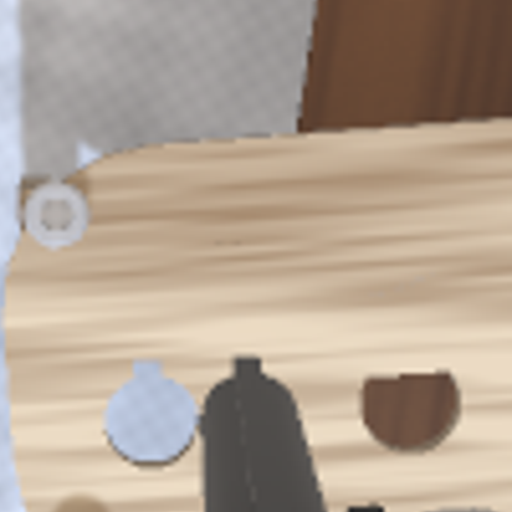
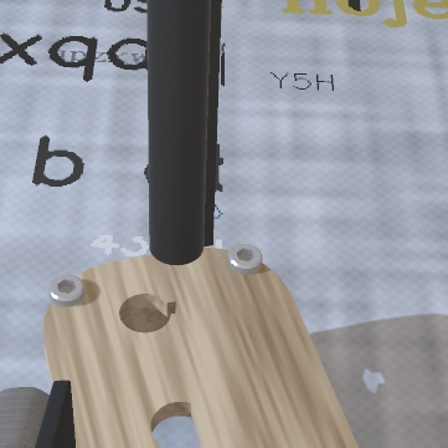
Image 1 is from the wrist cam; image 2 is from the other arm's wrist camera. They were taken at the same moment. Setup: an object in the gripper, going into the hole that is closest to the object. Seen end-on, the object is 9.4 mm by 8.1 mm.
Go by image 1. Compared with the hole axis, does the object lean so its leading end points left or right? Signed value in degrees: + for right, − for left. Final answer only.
2.5
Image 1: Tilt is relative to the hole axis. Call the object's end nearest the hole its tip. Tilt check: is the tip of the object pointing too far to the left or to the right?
right
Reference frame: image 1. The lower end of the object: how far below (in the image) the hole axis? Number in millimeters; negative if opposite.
-3.5
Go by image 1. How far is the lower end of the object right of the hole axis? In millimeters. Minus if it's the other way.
7.4
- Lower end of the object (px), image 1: [249, 420]
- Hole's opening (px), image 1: [151, 421]
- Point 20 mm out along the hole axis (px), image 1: [159, 458]
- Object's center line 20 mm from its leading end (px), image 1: [256, 462]
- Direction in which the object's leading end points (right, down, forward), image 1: [0.03, -0.06, 1.00]
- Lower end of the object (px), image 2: [176, 246]
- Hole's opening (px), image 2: [145, 312]
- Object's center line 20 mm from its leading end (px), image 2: [177, 140]
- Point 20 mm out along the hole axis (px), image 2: [145, 226]
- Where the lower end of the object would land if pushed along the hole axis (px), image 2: [174, 343]
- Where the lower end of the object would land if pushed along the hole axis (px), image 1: [232, 382]
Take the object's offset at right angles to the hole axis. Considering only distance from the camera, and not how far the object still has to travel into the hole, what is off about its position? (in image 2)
It is too close to the camera
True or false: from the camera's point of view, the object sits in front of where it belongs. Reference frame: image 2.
True
